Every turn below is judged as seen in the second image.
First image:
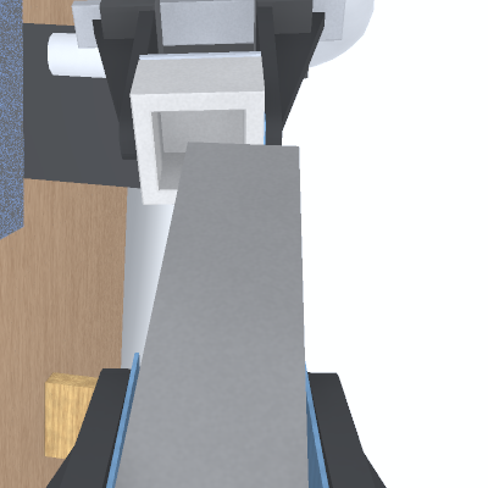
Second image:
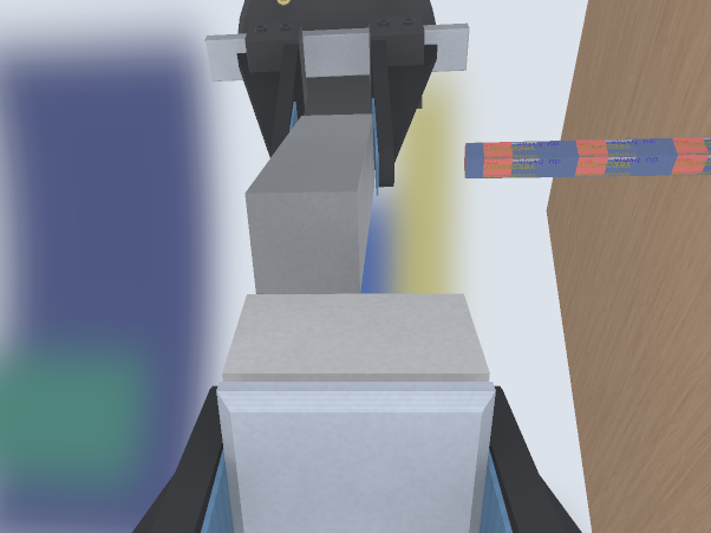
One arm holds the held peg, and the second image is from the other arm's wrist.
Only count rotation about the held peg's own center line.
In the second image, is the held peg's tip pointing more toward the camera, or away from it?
Toward
